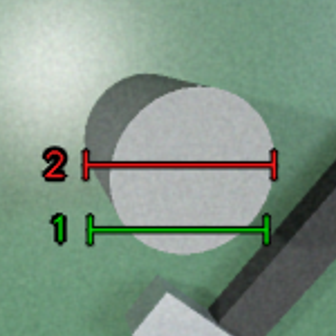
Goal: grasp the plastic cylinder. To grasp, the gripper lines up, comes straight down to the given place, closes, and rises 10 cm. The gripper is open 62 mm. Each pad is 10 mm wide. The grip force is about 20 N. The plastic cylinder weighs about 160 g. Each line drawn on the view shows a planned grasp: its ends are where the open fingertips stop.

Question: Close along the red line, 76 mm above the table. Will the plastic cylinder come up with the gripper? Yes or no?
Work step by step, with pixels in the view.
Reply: Open fingertips: (85, 165) and (273, 165)
Way in: clear.
The fingers overlap it by 17 mm from their tips.
Width at the pads: 50 mm
Once gripped, the pads press on it head-on.
Weight: about 160 g
Center of mass: (163, 152), 0 mm horizontally from the middle of where it's gripped
The pads can hold that.
Answer: Yes
